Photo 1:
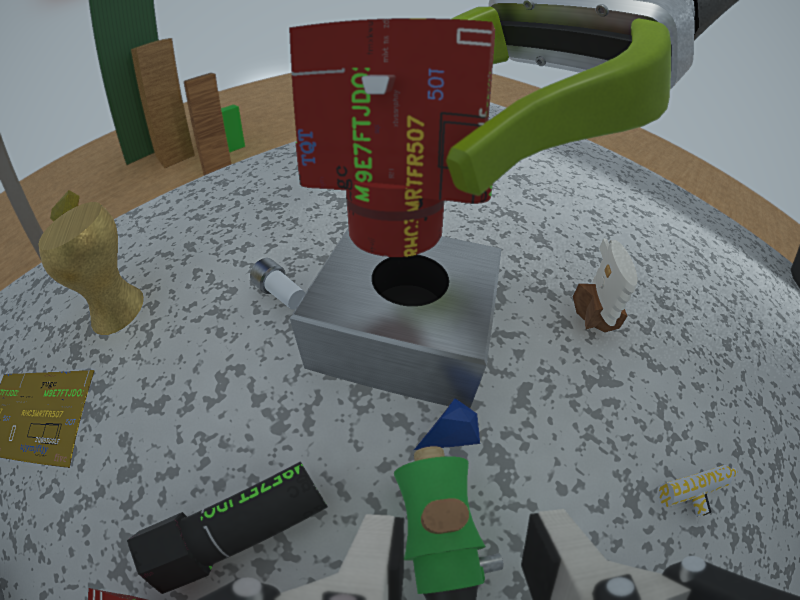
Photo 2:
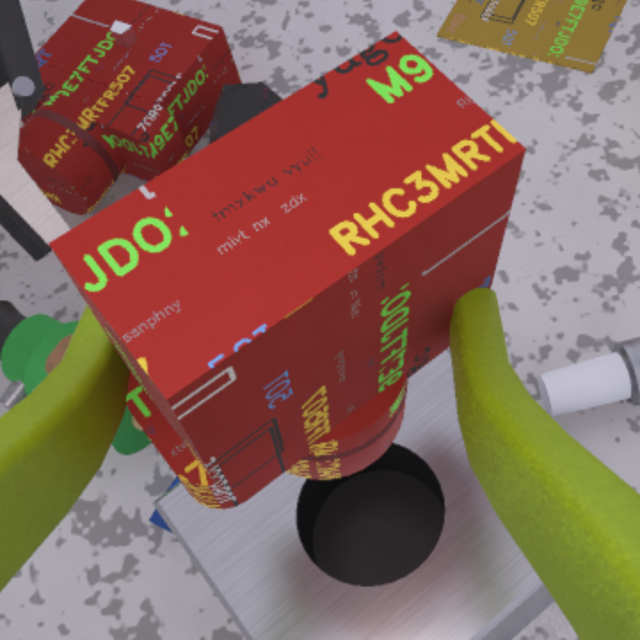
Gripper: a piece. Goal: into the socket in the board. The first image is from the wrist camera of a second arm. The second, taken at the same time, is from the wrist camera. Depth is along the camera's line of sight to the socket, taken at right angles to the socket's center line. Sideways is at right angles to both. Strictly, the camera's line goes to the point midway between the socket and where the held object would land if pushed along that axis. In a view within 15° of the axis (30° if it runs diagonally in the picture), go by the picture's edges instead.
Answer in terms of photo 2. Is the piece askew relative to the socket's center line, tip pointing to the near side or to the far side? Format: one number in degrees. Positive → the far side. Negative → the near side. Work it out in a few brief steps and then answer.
Tip at (323,402)
50 mm back along its center line: (304,264)
If it were straight, that would be at (258,248)
The difference has a component of 30.2 px to the near side
At about 6.05 px/mm, that's 30.2 / 6.05 = 5.0 mm
Its upper end leans asin(5.0 / 50) = 6° that way, so its tip points to the far side
So: 6
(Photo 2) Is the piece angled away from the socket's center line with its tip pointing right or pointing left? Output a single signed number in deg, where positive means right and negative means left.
-5
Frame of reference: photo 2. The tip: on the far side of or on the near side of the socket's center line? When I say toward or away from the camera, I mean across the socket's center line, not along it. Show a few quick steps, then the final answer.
Photo 2: tip at (323,402), socket at (369,510)
Photo 1: tip at (395,234), socket at (410,278)
Let g be the gap along the axis, d the offset away from photo 2's camera, and s the offset to the right in photo 2
s ≈ 0.0 mm
In photo 2 it looks 21.4 mm out along the axis: 0.33 g + 0.95 d = 21.4
In photo 1 it looks 14.0 mm out along the axis: 0.74 g - 0.6 d + 0.31 s = 14.0
Solving: g = 29.0 mm, d = 12.4 mm
So: far side
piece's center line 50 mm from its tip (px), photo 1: (396,77)
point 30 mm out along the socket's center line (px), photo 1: (414,214)
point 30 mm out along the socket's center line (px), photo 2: (347,458)
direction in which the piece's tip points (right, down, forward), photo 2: [0.00, 0.43, 0.90]
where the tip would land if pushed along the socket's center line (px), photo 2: (347,458)
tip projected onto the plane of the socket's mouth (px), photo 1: (393,296)
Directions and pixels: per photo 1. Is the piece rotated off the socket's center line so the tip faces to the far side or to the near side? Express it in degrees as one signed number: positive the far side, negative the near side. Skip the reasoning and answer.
-8
